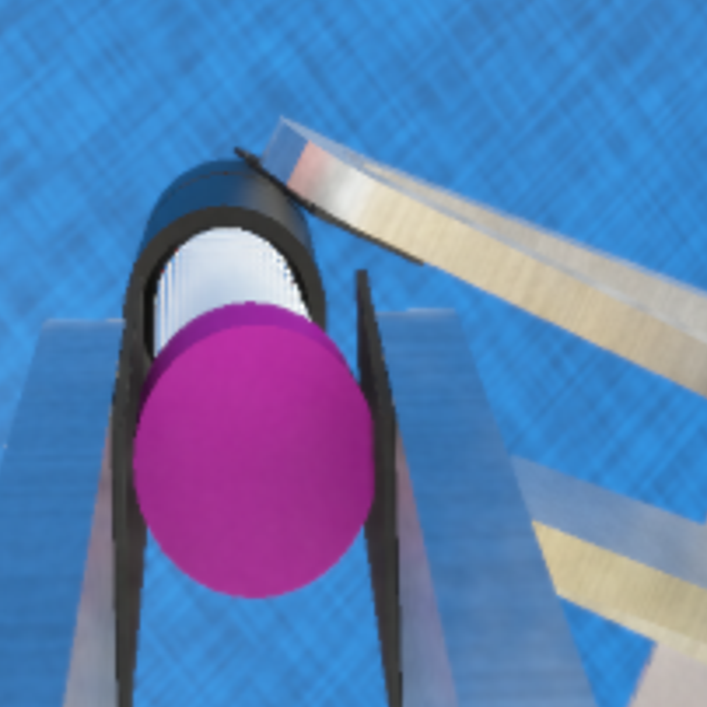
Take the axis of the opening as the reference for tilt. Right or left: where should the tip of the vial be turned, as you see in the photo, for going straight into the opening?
right
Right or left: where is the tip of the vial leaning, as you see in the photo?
left
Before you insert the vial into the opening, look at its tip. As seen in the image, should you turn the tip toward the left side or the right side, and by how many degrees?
The right side, 3 degrees
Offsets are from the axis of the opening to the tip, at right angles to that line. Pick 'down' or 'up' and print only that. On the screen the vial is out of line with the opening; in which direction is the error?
up
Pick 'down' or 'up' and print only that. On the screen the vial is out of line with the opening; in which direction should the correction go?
down
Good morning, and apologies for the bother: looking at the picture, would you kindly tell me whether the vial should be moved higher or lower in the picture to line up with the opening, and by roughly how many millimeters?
Lower, by 3.0 mm
